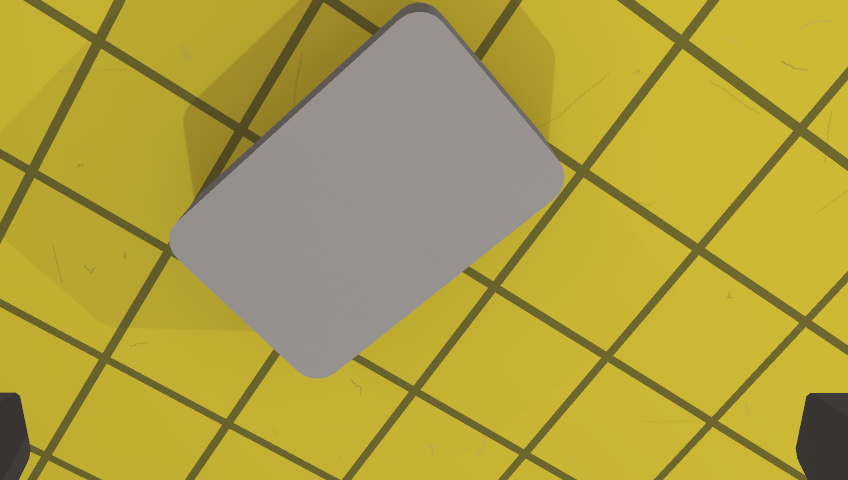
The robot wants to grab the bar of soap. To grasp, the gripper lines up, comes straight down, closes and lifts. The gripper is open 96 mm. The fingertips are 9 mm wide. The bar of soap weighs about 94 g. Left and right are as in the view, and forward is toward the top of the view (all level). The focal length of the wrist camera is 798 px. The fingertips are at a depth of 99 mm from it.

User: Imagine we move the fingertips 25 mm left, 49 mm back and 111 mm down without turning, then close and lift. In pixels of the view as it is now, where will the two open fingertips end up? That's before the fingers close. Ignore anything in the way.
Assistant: (152, 343) and (501, 344)

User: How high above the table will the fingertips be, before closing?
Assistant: 10 mm

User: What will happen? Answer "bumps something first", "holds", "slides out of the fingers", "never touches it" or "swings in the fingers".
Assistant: slides out of the fingers
